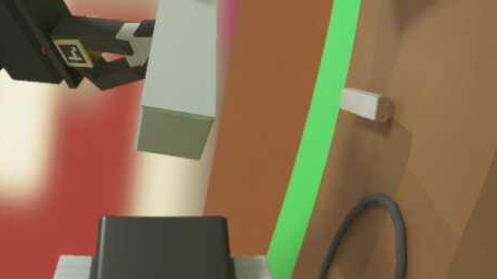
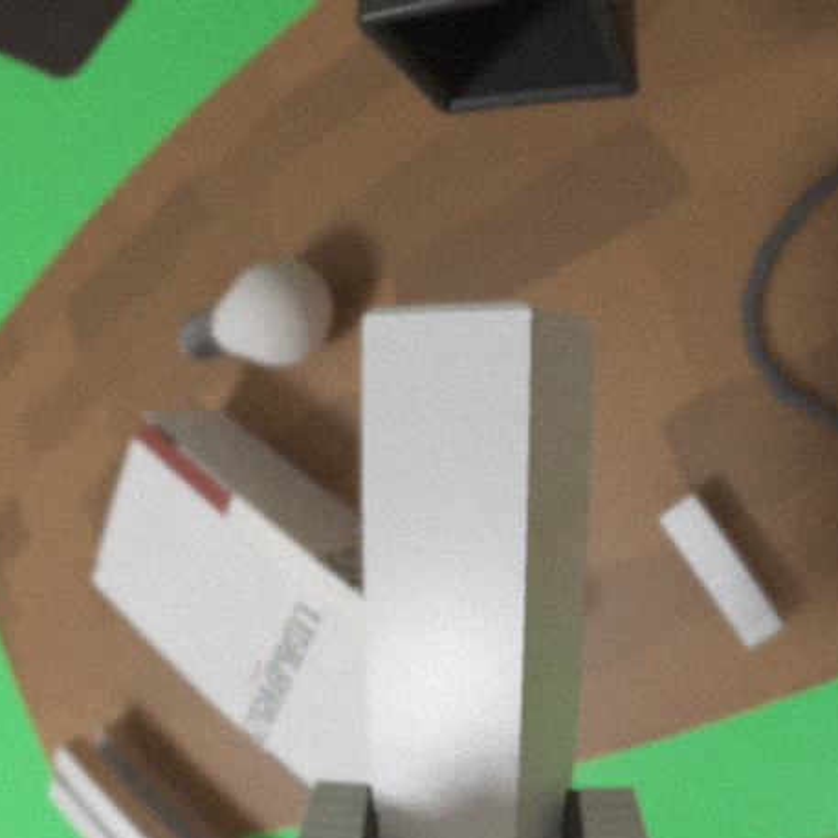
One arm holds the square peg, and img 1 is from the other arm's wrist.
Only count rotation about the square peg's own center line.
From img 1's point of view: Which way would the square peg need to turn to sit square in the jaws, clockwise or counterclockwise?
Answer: counterclockwise
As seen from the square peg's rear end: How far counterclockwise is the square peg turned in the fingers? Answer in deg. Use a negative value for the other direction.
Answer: 27
